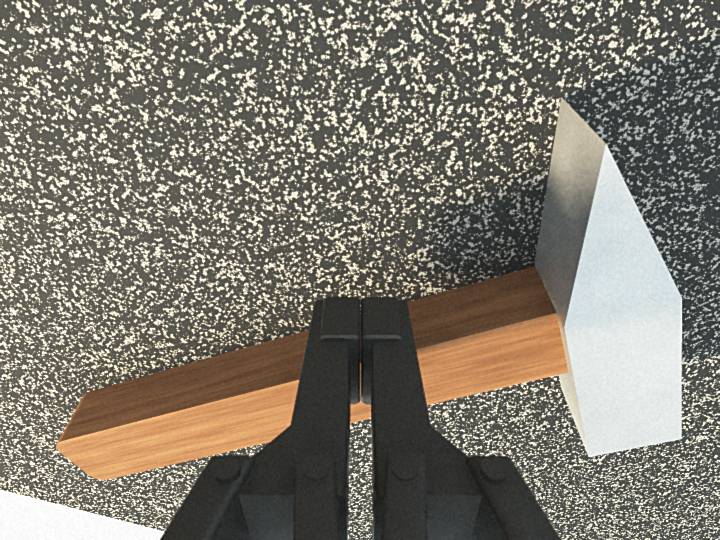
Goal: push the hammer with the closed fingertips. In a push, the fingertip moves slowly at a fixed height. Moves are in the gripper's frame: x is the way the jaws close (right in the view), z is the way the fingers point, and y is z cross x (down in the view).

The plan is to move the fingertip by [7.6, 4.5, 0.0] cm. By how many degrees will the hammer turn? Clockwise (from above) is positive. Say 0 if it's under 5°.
-19
